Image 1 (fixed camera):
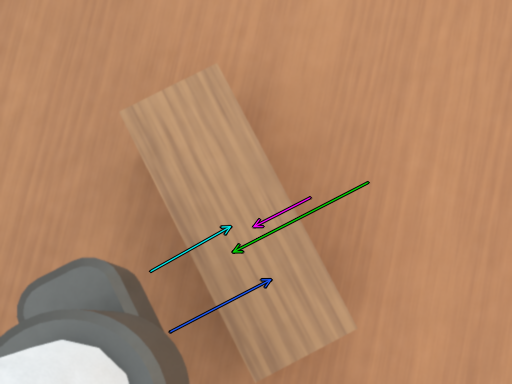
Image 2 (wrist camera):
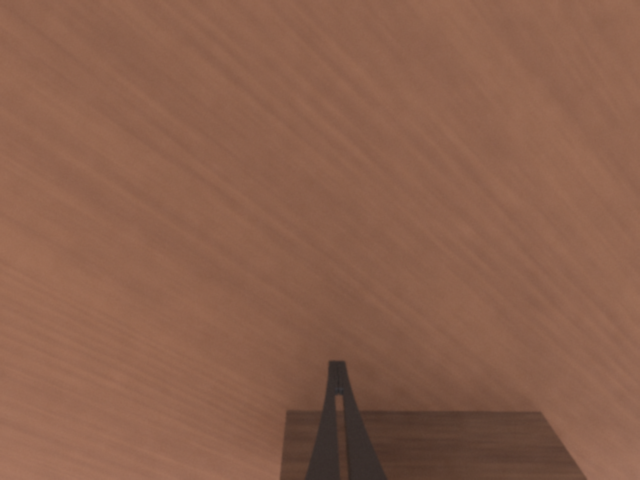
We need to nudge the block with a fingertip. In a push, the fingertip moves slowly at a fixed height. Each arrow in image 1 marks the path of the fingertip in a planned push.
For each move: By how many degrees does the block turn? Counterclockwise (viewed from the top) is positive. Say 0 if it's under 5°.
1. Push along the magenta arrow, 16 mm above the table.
0
